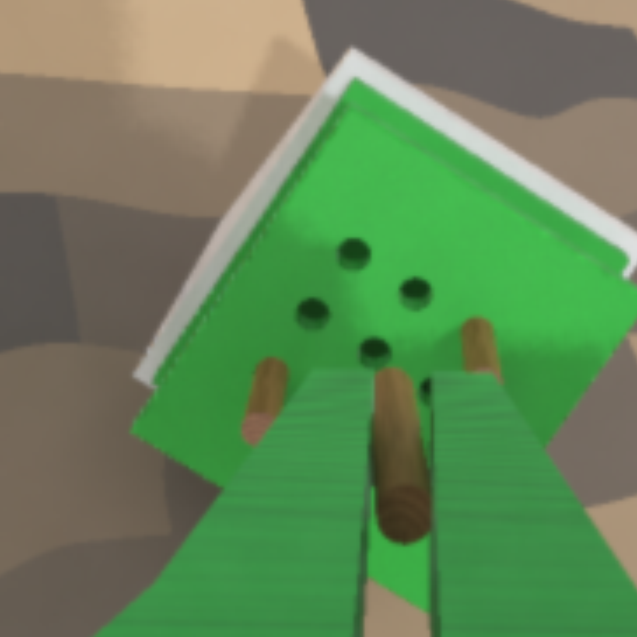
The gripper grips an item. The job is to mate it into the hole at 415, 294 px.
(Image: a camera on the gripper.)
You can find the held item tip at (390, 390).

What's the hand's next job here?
Swing the item's rear end 2° to the left and 8° away from the viewer, pivoting on its tip. Shift the item 3 mm to the right and 8 mm away from the viewer. Then guide it straight in.

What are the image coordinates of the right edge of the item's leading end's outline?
(413, 389)

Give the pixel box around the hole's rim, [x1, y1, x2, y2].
[398, 277, 433, 311]

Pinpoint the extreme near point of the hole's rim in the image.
(415, 277)

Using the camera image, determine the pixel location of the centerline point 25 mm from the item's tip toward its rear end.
(402, 492)

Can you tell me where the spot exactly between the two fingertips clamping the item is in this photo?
(401, 423)

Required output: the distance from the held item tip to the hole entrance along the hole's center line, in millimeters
44 mm

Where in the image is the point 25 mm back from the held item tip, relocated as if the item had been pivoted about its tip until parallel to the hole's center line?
(388, 544)

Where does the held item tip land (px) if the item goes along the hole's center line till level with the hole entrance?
(393, 233)

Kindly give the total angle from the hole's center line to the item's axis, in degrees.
9°
